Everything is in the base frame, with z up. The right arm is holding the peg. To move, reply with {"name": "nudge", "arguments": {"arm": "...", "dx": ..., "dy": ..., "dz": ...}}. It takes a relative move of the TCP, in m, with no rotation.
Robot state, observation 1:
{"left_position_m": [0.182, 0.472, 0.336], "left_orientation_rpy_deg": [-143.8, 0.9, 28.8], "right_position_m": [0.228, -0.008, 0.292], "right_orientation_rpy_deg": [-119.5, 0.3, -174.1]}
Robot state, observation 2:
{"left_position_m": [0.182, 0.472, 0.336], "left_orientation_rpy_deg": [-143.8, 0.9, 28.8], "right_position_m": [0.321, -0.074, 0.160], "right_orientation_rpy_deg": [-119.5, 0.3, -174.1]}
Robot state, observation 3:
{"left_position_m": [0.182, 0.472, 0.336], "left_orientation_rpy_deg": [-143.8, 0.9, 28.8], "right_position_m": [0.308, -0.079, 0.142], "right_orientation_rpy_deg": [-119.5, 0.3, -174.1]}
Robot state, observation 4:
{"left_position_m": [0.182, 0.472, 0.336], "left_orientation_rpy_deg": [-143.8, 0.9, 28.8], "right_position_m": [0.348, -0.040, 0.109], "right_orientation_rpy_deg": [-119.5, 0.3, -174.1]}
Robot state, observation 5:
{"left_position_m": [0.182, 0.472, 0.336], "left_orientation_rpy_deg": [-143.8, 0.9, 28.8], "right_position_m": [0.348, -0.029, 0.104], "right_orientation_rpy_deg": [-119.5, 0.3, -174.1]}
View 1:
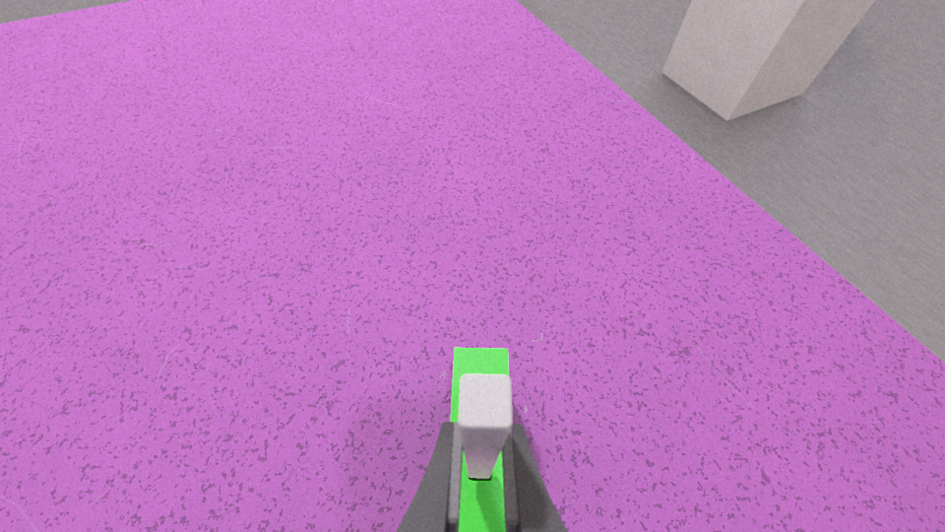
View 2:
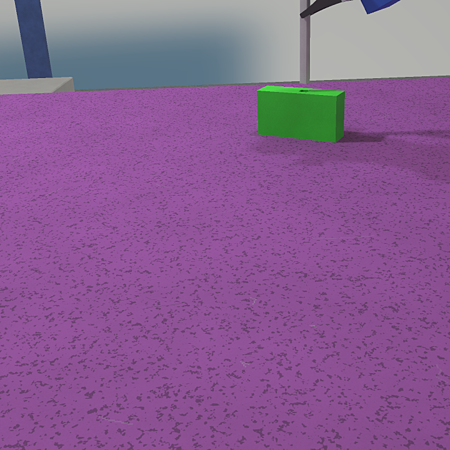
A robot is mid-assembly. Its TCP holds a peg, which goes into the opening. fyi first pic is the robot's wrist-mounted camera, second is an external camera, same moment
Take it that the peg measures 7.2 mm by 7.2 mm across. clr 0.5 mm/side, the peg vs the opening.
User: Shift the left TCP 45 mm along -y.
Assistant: {"name": "nudge", "arguments": {"arm": "left", "dx": 0.000, "dy": -0.045, "dz": 0.000}}

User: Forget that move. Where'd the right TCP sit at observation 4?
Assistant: [0.348, -0.040, 0.109]
